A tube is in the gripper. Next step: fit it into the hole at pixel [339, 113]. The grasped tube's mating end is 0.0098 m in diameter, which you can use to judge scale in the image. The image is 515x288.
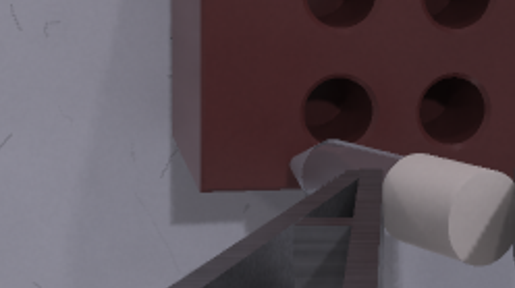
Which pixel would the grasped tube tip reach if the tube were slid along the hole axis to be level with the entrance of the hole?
[294, 161]

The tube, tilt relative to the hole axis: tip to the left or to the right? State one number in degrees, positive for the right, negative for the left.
-22

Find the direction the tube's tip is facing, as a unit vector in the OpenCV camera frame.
[-0.61, -0.15, 0.78]

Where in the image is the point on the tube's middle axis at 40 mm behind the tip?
[475, 215]

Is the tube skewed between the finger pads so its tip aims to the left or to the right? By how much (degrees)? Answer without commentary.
left, 37 degrees

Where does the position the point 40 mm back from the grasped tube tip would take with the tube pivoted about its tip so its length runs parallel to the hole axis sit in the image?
[361, 236]

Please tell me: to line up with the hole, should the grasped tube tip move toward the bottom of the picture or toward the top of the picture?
up

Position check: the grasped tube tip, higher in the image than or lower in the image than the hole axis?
lower

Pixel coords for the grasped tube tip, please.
[297, 164]

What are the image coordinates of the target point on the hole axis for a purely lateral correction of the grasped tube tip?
[342, 115]

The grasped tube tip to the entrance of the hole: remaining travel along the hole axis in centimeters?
0.17 cm

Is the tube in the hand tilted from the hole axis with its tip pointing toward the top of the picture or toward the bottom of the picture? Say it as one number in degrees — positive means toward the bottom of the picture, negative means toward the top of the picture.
1
